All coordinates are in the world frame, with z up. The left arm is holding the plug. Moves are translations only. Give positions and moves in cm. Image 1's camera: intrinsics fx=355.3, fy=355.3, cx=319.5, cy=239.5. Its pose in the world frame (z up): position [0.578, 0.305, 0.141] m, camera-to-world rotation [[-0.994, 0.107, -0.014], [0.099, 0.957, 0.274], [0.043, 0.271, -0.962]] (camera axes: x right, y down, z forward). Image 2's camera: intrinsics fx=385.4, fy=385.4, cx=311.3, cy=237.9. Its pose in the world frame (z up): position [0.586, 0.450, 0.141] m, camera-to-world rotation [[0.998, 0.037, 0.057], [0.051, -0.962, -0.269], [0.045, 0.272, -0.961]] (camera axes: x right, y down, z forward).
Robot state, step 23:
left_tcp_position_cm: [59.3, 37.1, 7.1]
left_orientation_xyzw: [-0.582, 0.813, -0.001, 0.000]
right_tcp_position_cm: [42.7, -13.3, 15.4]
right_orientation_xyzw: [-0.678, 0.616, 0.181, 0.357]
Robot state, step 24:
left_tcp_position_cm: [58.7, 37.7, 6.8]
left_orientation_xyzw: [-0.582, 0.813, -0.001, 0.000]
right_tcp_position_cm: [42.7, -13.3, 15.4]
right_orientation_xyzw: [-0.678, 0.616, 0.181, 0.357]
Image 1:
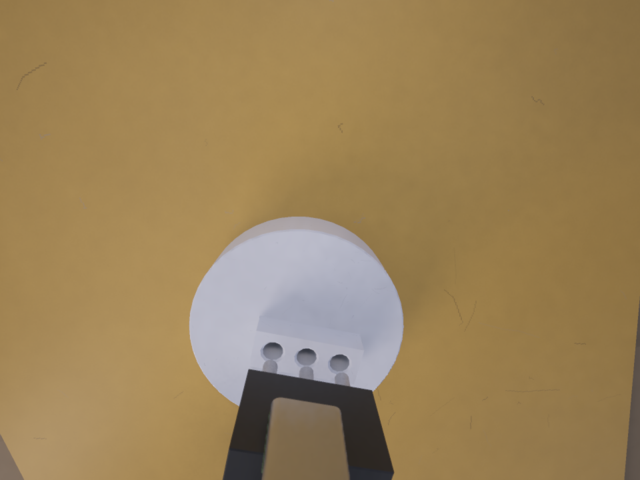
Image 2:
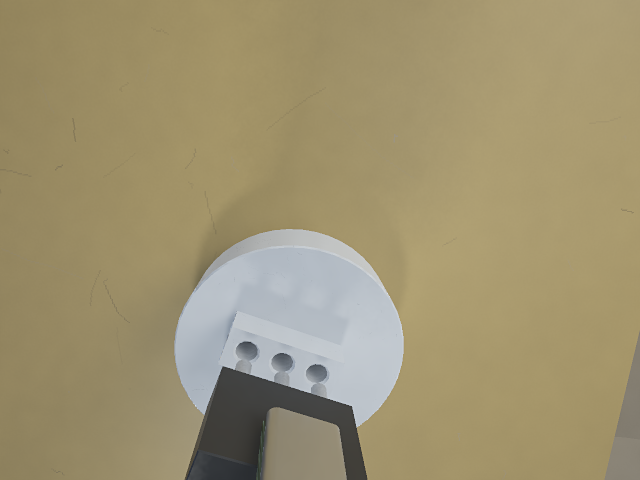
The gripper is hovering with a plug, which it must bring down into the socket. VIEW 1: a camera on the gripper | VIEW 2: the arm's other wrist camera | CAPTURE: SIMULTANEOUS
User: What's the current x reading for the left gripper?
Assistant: 58.7

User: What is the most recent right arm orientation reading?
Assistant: [-0.678, 0.616, 0.181, 0.357]

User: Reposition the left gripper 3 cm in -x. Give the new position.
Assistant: [55.7, 37.7, 6.8]
